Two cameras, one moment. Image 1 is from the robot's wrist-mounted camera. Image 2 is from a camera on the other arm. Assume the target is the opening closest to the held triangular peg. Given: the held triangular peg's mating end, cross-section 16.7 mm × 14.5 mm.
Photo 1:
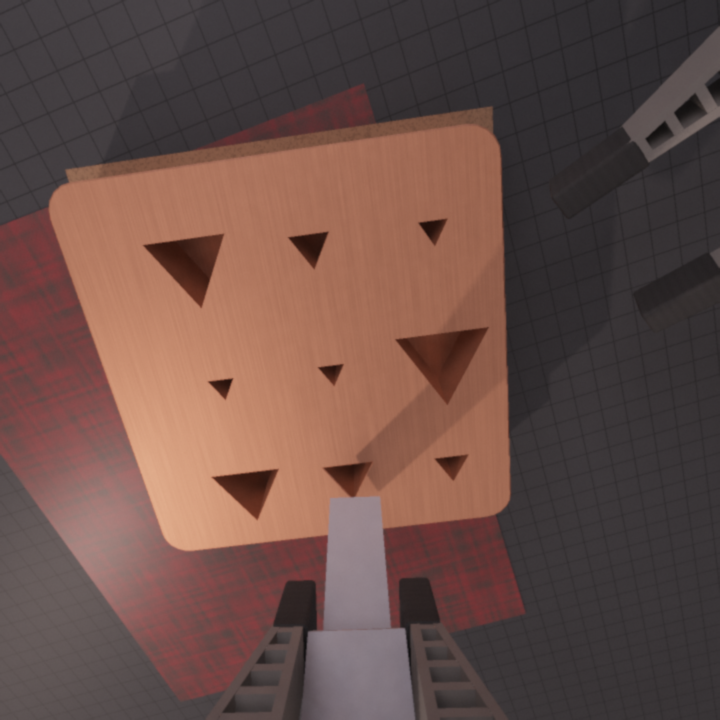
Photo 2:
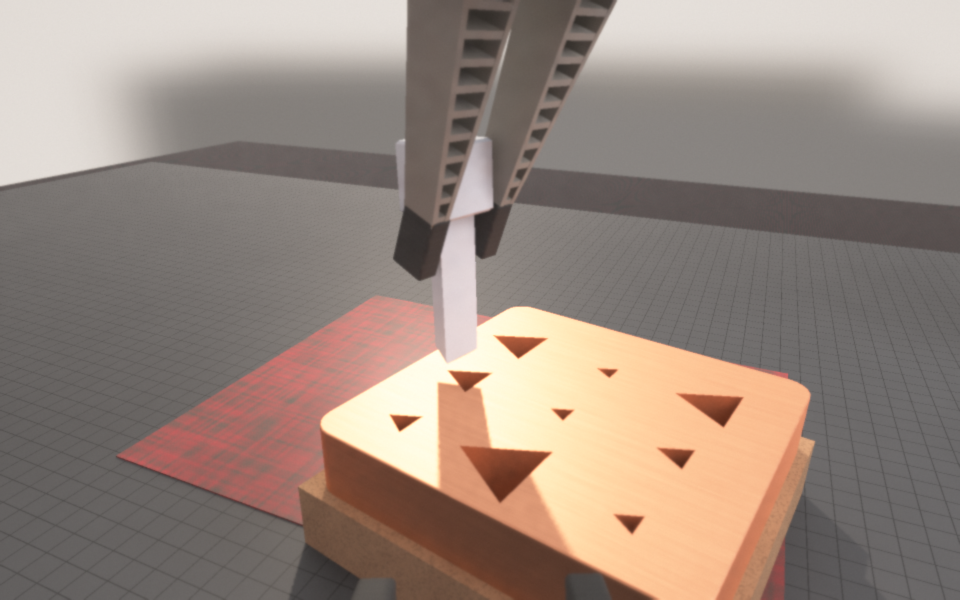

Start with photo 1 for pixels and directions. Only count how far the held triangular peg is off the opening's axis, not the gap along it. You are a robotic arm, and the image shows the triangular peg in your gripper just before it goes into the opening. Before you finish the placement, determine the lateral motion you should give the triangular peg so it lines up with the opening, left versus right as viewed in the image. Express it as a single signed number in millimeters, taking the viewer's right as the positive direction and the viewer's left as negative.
-2.0 mm

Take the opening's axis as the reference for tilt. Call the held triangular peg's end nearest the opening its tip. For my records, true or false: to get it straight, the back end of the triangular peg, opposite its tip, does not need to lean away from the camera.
True

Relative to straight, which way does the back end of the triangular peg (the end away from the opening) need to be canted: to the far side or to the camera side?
Camera side

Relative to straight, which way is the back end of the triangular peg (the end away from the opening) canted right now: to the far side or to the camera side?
Far side

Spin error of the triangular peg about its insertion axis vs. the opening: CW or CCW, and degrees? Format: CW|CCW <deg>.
CW 6

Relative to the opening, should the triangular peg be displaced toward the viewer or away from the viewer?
Toward the viewer
